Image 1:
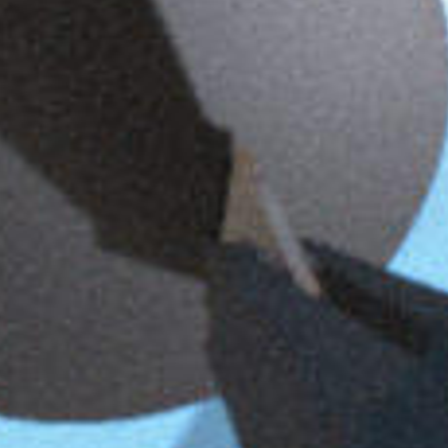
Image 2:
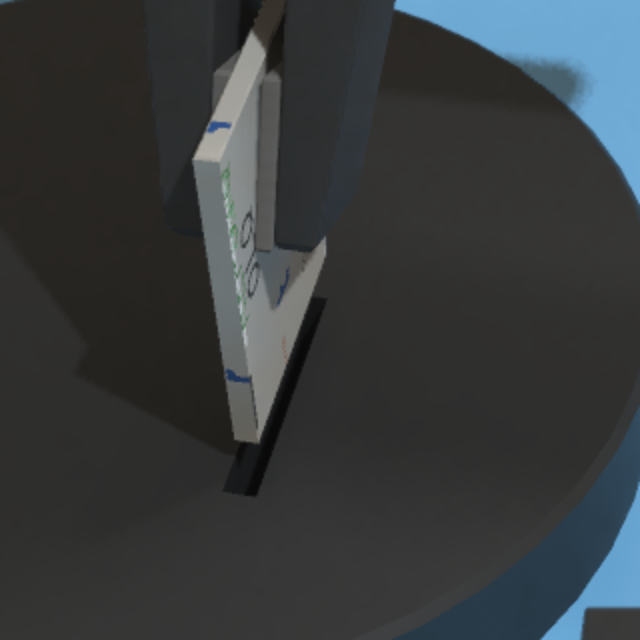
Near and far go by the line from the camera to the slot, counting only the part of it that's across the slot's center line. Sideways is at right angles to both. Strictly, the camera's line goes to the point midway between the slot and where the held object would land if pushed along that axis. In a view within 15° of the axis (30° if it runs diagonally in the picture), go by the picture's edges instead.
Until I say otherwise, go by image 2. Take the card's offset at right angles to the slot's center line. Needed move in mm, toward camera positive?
3 mm
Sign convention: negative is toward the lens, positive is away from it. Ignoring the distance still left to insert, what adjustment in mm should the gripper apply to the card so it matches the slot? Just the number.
-3
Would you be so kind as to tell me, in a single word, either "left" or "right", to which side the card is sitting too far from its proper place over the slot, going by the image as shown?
right
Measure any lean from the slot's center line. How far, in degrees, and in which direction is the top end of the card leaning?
2° to the left
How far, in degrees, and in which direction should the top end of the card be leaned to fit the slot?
2° to the right
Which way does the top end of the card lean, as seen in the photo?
Left
